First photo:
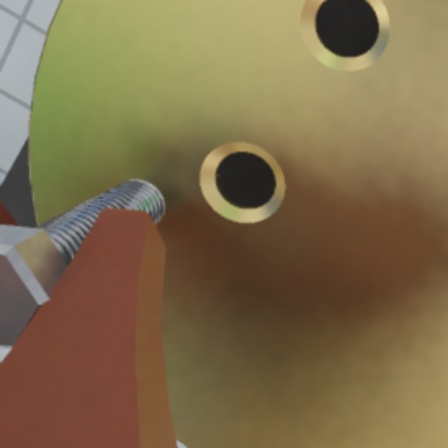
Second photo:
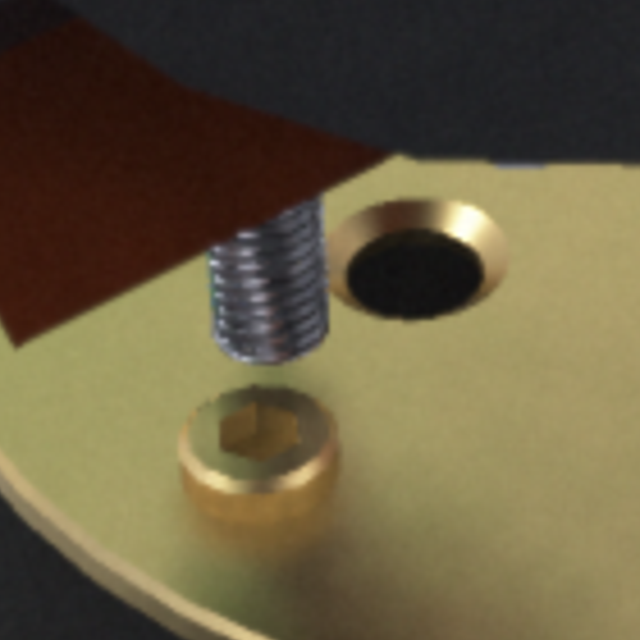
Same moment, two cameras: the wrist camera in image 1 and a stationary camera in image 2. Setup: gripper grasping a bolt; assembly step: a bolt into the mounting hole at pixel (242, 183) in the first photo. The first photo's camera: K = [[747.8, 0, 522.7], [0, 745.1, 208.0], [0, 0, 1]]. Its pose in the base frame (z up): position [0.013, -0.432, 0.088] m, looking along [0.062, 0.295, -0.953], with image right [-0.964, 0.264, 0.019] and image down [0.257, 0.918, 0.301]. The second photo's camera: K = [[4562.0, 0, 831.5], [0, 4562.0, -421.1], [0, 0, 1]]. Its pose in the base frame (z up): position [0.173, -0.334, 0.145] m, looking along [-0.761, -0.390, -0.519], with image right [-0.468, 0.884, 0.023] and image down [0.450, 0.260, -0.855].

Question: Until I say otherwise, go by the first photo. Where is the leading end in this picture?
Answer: (140, 203)

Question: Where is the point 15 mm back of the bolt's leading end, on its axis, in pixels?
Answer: (47, 258)

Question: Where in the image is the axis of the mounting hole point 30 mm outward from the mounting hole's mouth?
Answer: (75, 315)

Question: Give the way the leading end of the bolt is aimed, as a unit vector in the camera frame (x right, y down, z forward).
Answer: [-0.01, -0.29, 0.96]

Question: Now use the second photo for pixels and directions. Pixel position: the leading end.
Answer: (272, 330)

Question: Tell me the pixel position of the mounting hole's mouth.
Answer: (414, 258)

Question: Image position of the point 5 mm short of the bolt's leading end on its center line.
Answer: (265, 237)

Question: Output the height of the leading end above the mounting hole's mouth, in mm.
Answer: 2.3 mm

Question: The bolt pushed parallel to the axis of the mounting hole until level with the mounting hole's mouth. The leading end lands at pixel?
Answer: (274, 372)

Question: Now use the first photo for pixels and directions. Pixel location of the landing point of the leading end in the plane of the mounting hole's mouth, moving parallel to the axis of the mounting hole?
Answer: (151, 196)

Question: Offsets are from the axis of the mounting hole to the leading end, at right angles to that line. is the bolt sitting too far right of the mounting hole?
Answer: no

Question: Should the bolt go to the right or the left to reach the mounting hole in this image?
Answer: The right

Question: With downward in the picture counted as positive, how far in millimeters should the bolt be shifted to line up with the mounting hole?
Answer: -1.3 mm

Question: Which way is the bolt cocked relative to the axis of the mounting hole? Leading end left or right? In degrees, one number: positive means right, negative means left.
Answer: 0

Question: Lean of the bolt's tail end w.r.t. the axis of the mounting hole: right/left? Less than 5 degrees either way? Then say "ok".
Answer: ok

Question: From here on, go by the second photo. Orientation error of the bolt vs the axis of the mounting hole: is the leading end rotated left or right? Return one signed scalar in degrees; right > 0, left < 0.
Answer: 1

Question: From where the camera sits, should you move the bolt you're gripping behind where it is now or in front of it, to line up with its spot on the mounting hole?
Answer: Behind
